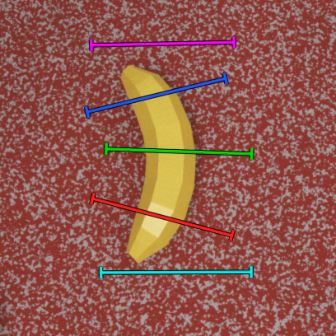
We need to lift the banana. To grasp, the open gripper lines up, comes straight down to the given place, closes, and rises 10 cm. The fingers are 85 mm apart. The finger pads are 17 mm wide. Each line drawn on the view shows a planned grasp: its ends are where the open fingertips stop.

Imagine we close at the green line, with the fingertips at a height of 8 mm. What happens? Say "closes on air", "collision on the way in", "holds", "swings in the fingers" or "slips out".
holds
